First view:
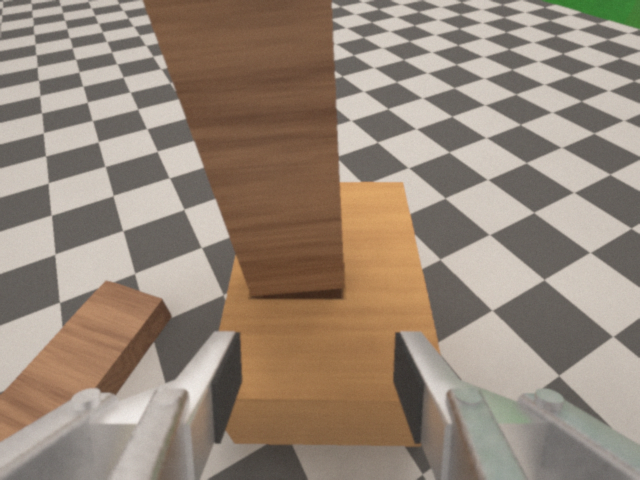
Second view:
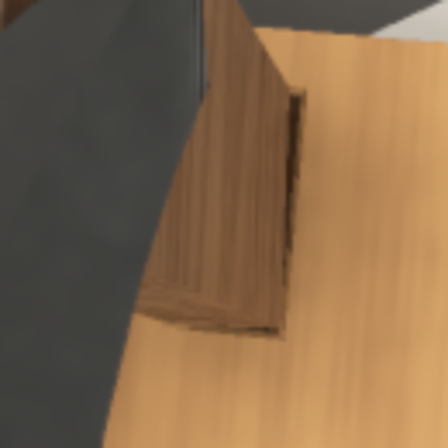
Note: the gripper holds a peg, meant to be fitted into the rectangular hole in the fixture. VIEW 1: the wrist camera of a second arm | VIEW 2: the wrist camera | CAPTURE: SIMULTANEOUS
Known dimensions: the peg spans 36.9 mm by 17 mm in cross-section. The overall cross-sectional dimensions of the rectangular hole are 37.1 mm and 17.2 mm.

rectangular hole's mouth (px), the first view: (298, 280)
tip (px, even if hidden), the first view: (297, 276)
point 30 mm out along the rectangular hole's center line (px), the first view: (293, 229)
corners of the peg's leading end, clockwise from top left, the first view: (256, 266), (338, 258), (342, 287), (254, 295)
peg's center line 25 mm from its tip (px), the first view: (289, 234)
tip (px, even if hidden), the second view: (230, 206)
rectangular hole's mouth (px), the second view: (233, 207)
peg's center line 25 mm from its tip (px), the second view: (200, 181)
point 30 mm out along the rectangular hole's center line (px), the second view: (194, 190)
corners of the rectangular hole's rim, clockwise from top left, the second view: (191, 83), (300, 93), (278, 333), (167, 320)
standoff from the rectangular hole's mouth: 2.5 mm
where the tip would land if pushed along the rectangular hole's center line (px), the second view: (233, 207)
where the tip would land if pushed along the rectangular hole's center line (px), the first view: (298, 280)
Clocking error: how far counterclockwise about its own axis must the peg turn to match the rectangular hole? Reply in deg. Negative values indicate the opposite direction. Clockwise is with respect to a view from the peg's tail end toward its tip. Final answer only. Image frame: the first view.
-4.0
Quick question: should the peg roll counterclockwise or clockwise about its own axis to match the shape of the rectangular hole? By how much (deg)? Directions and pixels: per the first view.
4.0° clockwise
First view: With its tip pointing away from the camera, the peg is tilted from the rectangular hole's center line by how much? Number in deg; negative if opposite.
-0.8
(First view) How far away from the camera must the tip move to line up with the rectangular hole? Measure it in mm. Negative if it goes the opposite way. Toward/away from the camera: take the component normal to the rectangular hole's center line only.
0.1
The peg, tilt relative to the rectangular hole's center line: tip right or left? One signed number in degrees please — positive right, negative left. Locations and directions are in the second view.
-0.6
